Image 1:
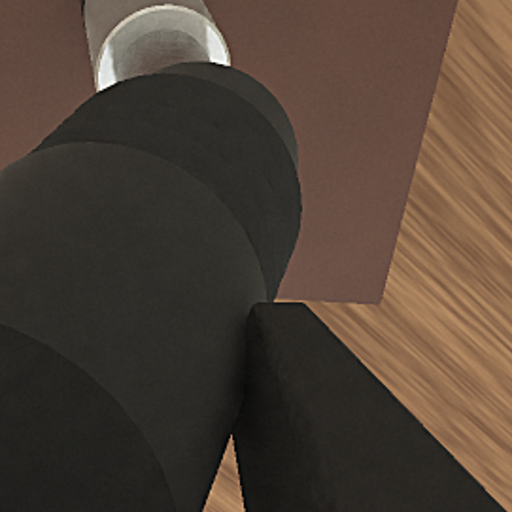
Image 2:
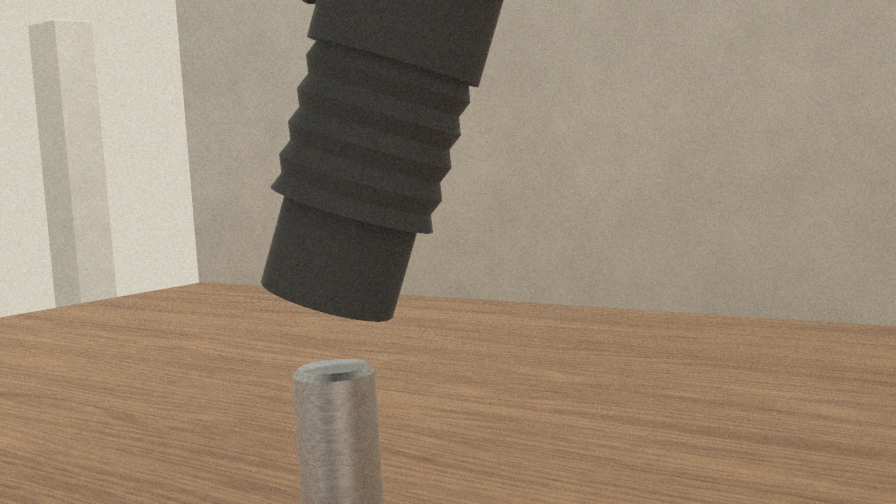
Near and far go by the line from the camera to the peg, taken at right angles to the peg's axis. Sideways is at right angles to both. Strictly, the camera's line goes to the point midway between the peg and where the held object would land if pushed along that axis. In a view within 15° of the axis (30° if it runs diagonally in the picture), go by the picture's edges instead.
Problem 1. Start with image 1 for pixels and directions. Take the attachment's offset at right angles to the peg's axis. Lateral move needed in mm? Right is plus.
-0.9 mm
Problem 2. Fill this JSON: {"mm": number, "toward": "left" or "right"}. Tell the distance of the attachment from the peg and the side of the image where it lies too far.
{"mm": 0.9, "toward": "right"}
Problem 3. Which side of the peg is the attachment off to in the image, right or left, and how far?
Right, 0.9 mm
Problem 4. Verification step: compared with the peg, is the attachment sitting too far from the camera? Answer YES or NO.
NO
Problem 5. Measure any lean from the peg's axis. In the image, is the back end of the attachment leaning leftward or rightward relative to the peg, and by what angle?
Leftward, 17.3°
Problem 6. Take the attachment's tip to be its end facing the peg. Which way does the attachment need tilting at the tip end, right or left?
Left
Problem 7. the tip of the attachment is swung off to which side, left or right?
right
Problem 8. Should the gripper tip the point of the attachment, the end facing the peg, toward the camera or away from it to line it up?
Toward the camera
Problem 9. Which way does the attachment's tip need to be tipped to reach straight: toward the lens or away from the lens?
Toward the lens, by 8.9°.
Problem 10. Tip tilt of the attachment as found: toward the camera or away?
As found, the tip is tilted 8.9° away from the camera.
